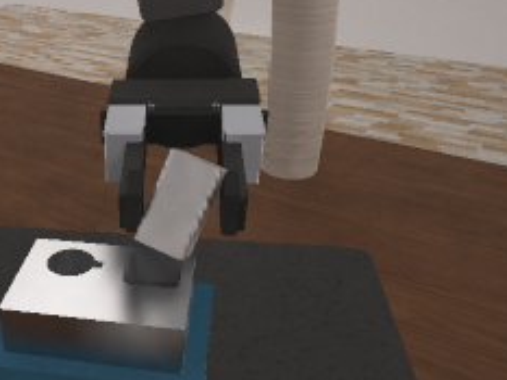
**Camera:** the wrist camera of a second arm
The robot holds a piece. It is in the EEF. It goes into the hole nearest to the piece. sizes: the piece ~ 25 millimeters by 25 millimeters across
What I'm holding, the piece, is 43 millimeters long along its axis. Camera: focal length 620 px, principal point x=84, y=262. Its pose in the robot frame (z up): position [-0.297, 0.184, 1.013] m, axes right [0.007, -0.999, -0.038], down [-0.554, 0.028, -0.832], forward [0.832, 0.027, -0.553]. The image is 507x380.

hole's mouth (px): x=153, y=270
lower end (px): x=162, y=246
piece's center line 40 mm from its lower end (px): x=197, y=165
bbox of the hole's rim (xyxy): [121, 252, 184, 289]
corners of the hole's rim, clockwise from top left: x=130, y=252, x=184, y=257, x=178, y=289, x=121, y=283
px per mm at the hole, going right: 2.2
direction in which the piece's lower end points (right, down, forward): [-0.36, 0.90, 0.26]
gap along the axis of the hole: 9.6 mm
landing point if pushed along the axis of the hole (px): x=162, y=263

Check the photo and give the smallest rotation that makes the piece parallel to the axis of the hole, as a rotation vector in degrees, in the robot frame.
[-23, -17, 0]

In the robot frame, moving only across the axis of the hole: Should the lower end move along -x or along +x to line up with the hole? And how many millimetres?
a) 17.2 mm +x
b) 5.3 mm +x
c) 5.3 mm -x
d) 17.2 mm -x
c

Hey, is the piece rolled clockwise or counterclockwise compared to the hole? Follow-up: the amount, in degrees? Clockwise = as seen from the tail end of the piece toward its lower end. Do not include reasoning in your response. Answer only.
clockwise, 9.1 degrees

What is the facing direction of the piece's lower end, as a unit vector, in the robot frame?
[-0.28, 0.39, -0.88]

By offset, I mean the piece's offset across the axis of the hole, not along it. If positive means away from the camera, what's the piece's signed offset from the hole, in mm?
+5.8 mm

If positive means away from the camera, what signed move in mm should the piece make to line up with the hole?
-5.8 mm

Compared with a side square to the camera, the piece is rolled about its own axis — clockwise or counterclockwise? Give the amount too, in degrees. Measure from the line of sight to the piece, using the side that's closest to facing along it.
clockwise, 7.0 degrees

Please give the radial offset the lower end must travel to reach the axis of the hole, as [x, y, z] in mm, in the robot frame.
[-5.3, 4.6, 0.0]

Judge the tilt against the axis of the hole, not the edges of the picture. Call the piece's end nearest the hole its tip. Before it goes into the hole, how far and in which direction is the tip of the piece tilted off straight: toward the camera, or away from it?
19.9° toward the camera

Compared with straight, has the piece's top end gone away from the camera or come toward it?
Away
